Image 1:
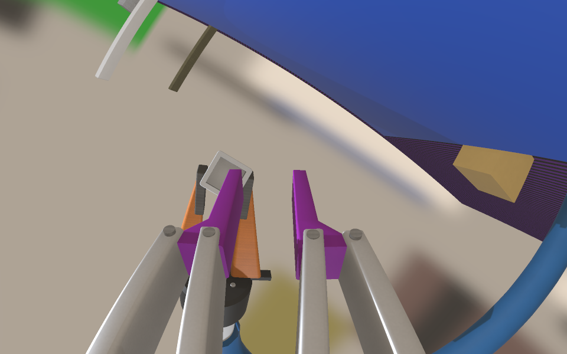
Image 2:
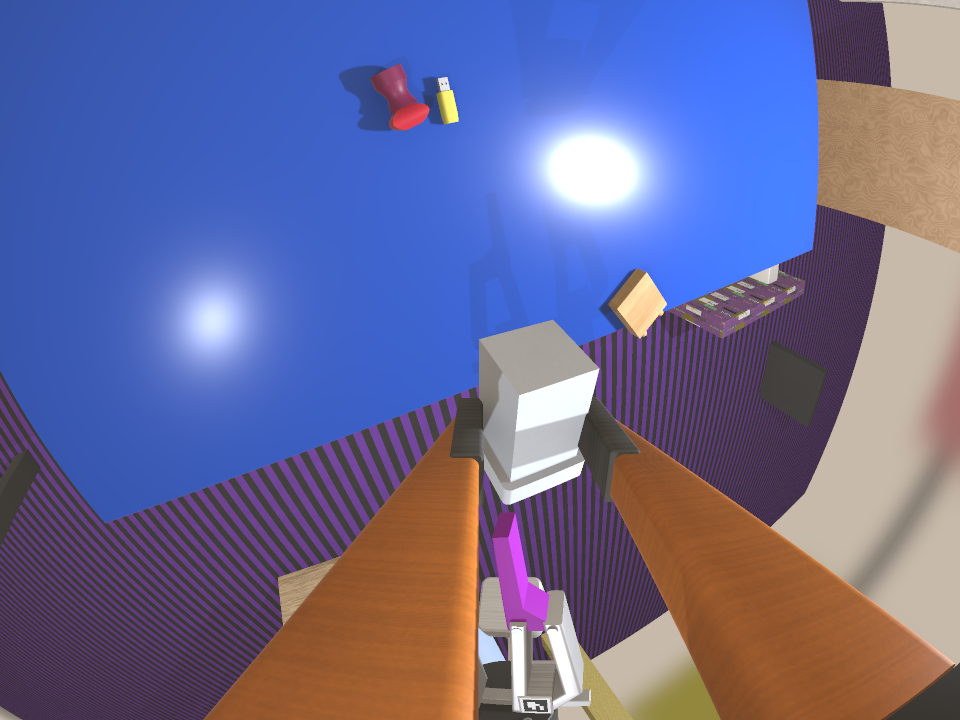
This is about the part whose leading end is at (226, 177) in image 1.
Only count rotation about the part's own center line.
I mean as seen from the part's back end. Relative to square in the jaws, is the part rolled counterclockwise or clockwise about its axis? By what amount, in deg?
Counterclockwise, 24°

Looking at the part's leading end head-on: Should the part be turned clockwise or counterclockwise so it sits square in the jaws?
Counterclockwise
